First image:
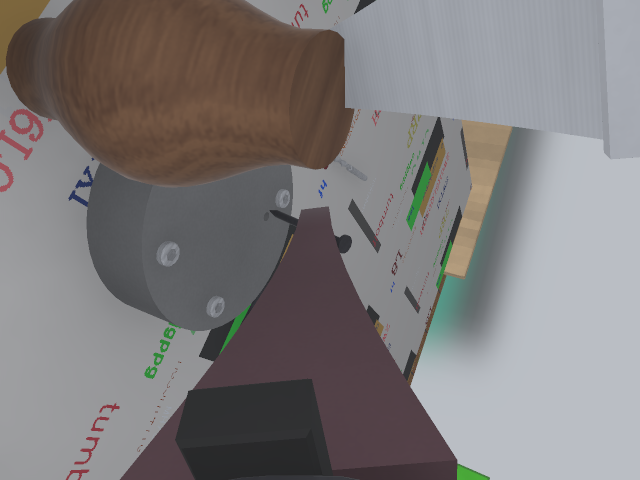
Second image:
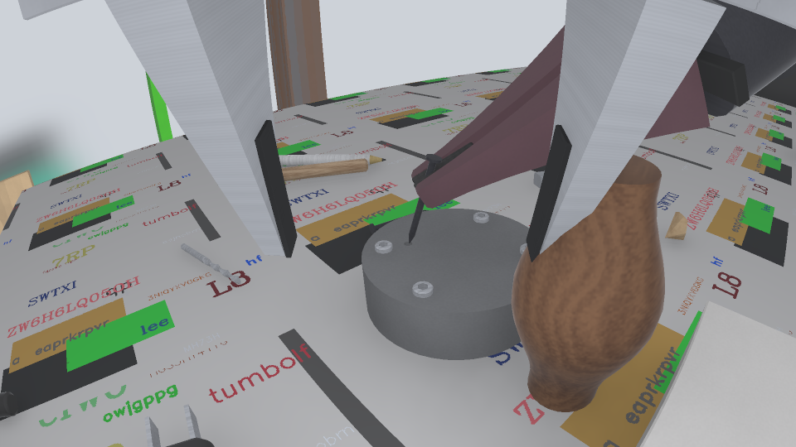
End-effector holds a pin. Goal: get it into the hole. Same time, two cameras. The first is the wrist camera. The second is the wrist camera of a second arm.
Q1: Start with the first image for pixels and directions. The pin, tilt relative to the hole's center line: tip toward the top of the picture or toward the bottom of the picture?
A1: Up
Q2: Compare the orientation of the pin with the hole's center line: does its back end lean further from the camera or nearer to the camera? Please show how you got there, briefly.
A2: If it were straight, the pin would be seen about 57° from end-on
It's seen about 43° from end-on
Its back end leans 57 - 43 = 14° nearer to the camera, so its tip points further from the camera
So: Nearer
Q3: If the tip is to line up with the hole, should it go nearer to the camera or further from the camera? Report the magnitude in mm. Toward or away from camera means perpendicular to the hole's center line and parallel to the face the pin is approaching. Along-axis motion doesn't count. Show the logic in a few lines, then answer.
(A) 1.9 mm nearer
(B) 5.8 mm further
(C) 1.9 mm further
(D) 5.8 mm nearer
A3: The first image: tip at (269, 210), hole at (266, 216)
The second image: tip at (409, 243), hole at (408, 243)
Let g be the gap along the axis, d the offset away from the first image's camera, and s the offset downward in the first image
s ≈ -2.2 mm
In the first image it looks 0.6 mm out along the axis: 0.84 g + 0.55 d = 0.6
In the second image it looks 0.4 mm across the axis (right is positive): -0.84 d + 0.55 s = 0.4
Solving: g = 2.0 mm, d = -1.9 mm
So: C
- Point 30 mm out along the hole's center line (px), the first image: (346, 237)
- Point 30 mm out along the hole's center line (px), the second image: (404, 167)
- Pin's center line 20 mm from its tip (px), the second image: (423, 194)
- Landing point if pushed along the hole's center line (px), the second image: (409, 247)
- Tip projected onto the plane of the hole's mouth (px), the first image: (264, 209)
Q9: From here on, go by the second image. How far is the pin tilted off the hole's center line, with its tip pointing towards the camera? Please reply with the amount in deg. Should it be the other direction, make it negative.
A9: -2
